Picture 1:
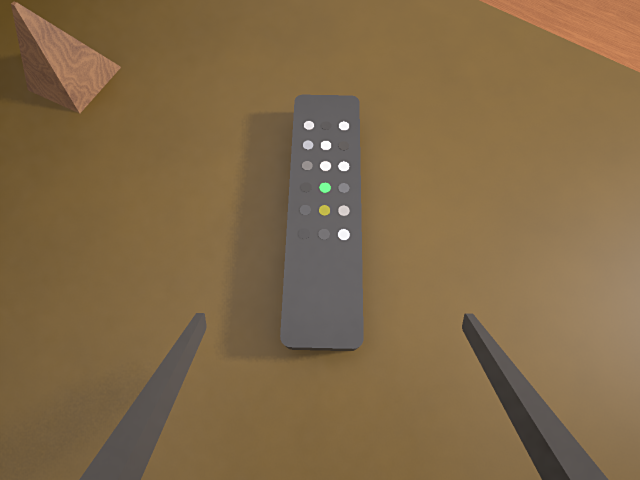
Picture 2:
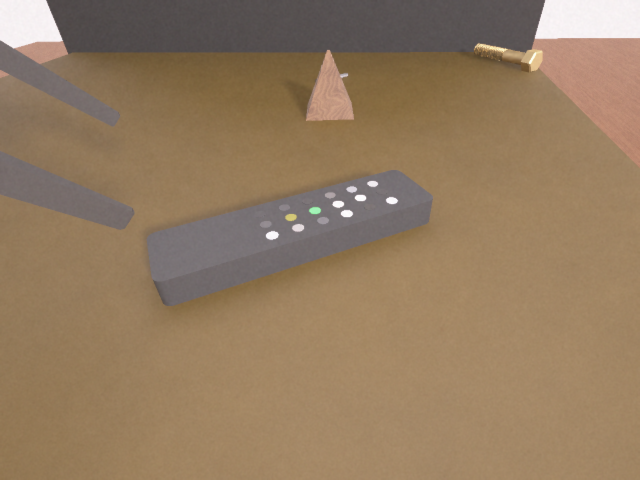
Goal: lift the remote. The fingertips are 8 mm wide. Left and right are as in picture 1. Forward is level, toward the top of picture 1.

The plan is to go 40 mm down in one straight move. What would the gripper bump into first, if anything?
Nothing
